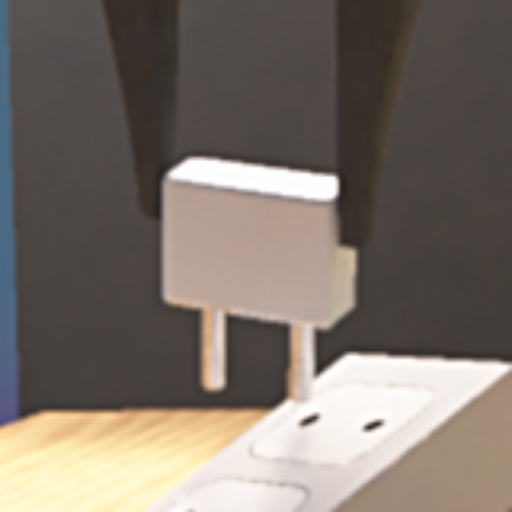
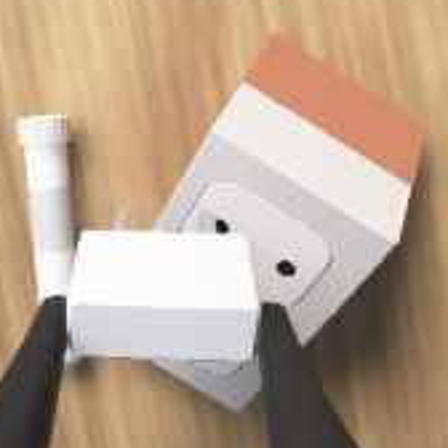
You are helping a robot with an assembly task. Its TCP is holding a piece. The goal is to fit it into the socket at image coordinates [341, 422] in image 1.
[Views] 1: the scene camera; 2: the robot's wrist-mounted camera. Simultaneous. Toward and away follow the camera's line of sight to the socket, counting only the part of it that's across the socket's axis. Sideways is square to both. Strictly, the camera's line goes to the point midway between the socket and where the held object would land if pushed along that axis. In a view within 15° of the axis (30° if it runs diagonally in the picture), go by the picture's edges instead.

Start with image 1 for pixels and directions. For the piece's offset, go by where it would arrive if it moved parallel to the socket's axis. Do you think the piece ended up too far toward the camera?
No
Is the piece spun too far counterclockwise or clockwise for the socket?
Counterclockwise
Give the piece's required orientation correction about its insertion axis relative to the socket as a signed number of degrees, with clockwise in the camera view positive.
24°
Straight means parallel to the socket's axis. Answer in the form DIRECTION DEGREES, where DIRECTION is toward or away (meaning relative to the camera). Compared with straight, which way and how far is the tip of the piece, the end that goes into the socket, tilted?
away 3
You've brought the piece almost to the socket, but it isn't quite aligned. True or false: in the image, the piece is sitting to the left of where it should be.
True
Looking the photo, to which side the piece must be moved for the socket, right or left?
Right
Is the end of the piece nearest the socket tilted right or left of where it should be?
left
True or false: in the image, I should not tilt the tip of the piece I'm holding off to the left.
True
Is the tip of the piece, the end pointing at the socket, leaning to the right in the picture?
No
